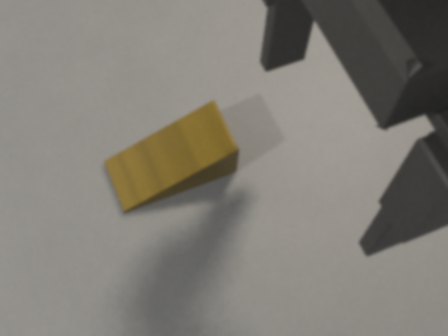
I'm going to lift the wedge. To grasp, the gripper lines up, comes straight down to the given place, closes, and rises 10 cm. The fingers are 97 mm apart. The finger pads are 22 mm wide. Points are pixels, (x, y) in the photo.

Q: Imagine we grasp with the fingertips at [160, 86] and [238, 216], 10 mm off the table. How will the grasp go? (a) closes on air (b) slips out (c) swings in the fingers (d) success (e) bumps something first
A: d
